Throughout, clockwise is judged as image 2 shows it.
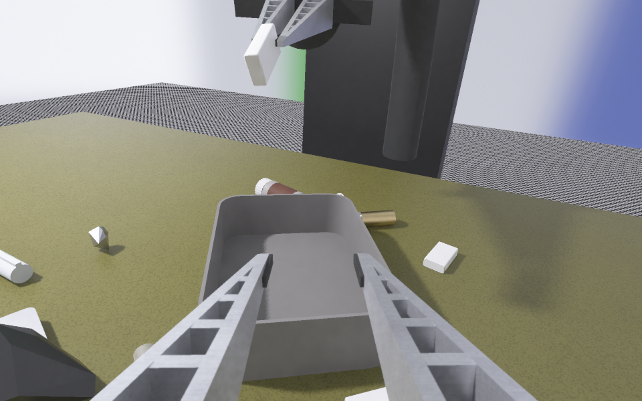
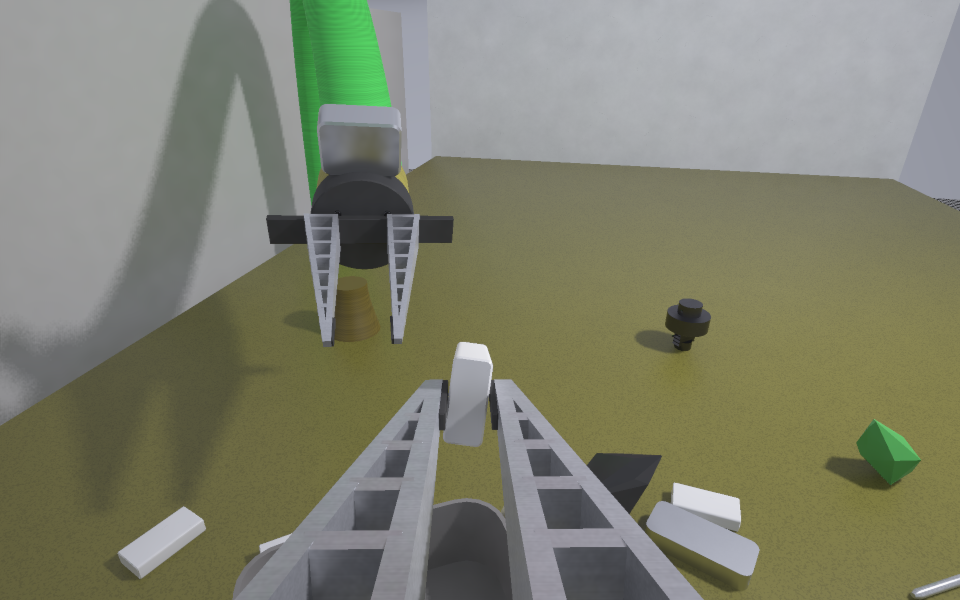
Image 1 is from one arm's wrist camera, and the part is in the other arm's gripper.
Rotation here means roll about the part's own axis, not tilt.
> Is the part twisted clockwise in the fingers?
Yes
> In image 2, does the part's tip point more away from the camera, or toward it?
Away
